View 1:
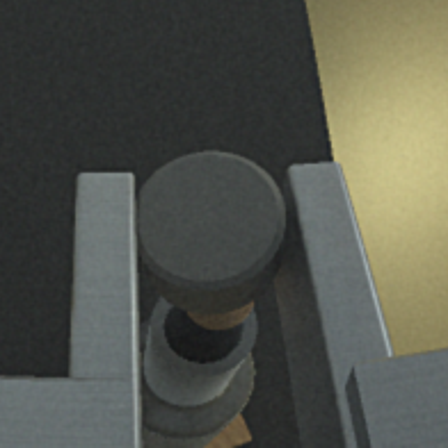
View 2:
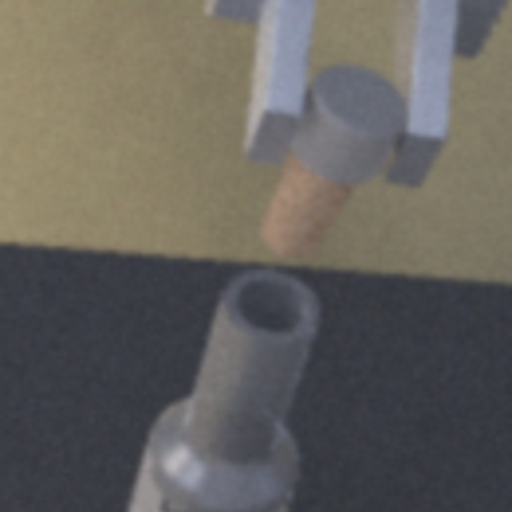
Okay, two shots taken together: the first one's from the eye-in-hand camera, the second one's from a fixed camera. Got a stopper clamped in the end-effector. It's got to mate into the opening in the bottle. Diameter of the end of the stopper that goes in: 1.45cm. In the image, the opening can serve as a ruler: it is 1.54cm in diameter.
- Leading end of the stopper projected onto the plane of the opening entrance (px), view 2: x=267, y=305
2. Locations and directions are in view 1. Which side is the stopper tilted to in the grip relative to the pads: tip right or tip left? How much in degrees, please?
Right, 8 degrees
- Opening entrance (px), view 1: x=203, y=326
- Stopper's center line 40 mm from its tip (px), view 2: x=359, y=103
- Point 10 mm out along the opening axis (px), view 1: x=208, y=314
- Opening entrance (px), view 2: x=271, y=305
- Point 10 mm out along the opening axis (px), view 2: x=280, y=274
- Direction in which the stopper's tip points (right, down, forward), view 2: [-0.25, 0.63, 0.74]
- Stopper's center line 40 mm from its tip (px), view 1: x=208, y=220
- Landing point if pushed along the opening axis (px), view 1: x=207, y=325
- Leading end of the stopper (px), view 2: x=289, y=236
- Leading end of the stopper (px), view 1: x=219, y=297
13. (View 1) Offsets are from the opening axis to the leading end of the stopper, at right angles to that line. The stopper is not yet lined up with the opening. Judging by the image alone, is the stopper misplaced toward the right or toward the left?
Toward the right
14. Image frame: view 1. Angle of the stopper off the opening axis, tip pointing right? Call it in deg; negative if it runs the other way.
8
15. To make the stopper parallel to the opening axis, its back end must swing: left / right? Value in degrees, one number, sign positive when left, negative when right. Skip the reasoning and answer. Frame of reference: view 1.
-8
